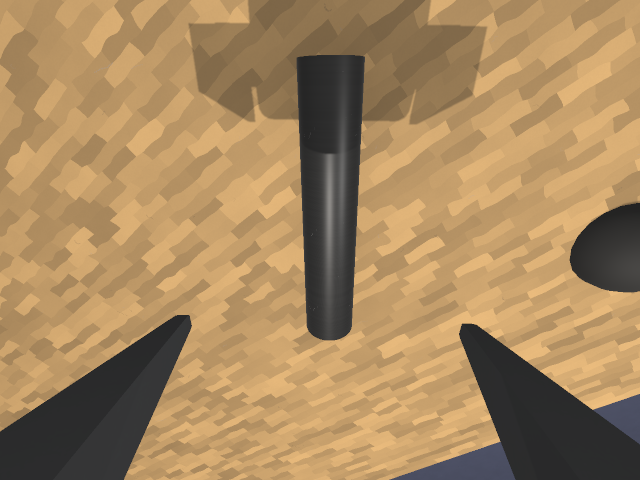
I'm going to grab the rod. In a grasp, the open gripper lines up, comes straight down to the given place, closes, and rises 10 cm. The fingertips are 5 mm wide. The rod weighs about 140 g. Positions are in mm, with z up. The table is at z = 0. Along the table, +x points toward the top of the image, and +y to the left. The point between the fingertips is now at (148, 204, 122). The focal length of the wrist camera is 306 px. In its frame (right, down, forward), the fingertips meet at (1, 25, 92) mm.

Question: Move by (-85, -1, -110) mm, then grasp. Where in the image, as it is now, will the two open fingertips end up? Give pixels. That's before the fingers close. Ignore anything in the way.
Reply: (273, 306) and (381, 310)

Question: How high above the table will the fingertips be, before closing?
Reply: 12 mm

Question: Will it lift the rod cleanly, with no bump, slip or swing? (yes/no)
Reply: yes

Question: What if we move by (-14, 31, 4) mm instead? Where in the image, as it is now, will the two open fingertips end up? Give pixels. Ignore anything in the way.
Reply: (96, 361) and (353, 370)

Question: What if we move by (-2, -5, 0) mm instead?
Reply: (209, 325) and (477, 333)

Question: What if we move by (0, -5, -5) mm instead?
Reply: (212, 309) and (470, 317)

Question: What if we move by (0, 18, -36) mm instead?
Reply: (183, 258) and (381, 263)

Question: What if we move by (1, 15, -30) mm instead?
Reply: (184, 265) and (392, 271)

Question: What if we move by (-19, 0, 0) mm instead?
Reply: (201, 365) and (448, 373)

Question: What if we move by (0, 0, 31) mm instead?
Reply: (130, 422) and (517, 436)
